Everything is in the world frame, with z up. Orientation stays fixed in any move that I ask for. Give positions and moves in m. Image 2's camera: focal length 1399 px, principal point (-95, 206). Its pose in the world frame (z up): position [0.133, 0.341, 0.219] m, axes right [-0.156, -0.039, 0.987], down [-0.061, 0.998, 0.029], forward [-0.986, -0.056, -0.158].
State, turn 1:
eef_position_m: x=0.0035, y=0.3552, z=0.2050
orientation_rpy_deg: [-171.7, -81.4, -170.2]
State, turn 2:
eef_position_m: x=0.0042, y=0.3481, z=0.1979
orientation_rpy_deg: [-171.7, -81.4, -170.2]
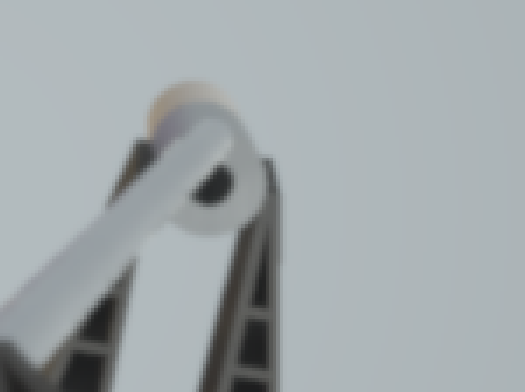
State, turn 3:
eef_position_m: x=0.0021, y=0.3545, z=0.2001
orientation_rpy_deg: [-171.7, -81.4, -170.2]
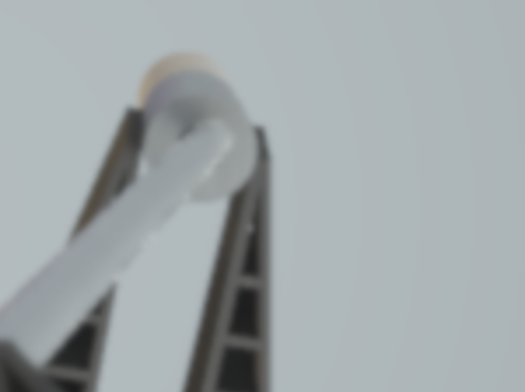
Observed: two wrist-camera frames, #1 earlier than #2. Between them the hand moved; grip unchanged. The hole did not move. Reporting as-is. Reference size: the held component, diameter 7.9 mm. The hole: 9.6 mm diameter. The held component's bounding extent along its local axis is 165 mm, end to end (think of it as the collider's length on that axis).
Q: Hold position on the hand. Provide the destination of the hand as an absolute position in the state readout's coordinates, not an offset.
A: x=0.0021, y=0.3545, z=0.2001
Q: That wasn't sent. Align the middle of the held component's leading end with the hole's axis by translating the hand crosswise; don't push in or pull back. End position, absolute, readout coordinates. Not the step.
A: x=0.0012, y=0.3573, z=0.1982
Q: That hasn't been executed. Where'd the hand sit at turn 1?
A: x=0.0035, y=0.3552, z=0.2050
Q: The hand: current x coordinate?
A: 0.0021 m
